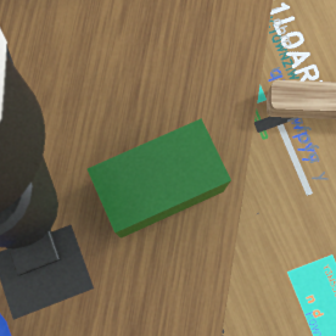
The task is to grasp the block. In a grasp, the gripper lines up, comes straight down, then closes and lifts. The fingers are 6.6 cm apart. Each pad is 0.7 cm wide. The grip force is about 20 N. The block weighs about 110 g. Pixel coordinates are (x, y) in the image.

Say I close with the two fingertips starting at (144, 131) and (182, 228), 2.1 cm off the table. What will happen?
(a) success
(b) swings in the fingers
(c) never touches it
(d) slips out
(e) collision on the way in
a
